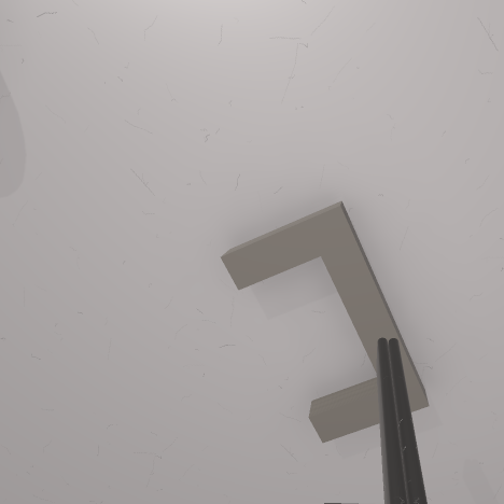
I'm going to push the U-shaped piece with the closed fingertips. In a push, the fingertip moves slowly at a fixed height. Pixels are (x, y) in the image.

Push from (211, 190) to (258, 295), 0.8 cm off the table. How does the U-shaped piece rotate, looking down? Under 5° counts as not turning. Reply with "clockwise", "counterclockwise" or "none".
counterclockwise
